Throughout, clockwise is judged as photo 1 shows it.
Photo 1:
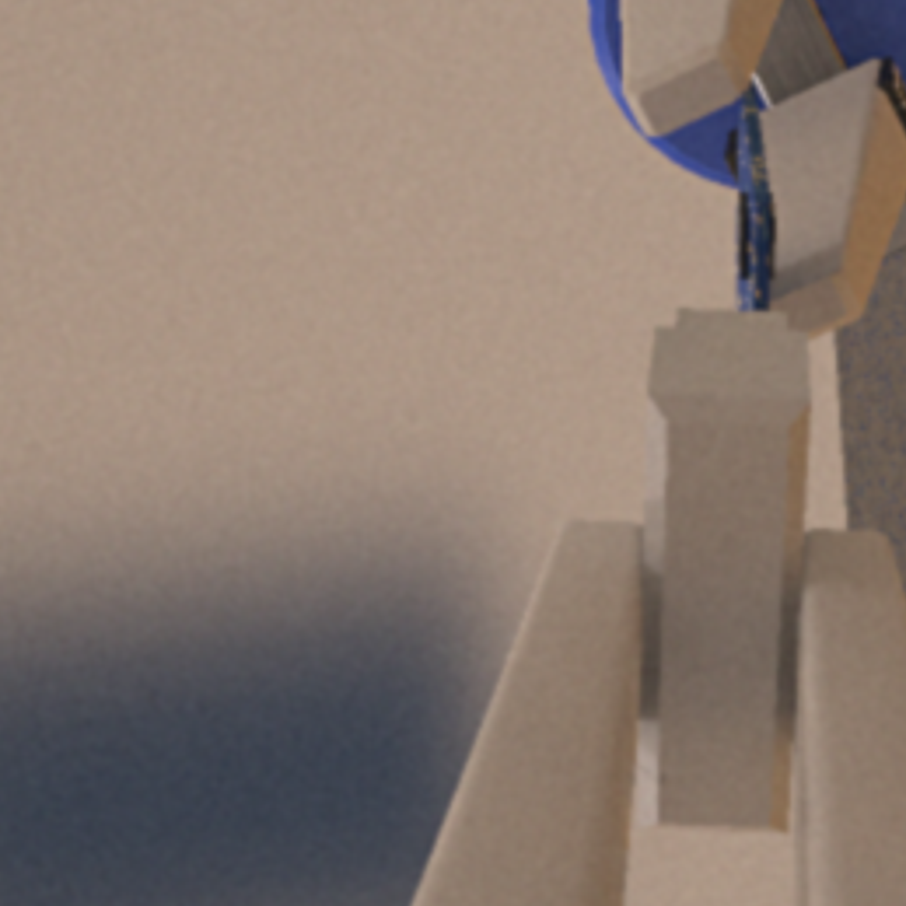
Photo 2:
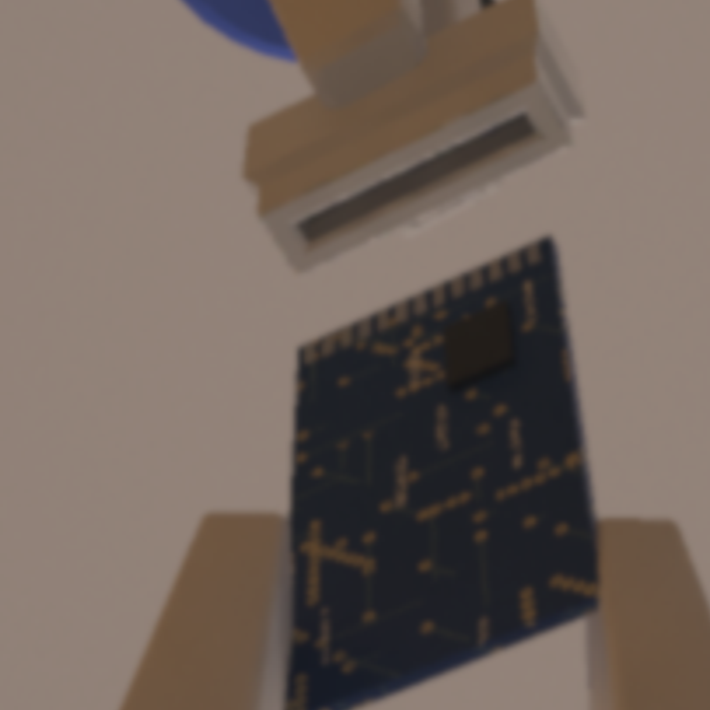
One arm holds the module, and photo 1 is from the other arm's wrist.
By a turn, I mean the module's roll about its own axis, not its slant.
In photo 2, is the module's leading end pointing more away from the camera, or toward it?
away
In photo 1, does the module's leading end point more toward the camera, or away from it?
toward
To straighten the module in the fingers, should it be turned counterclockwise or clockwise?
counterclockwise
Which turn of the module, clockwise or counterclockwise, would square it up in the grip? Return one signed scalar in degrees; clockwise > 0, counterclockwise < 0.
-28
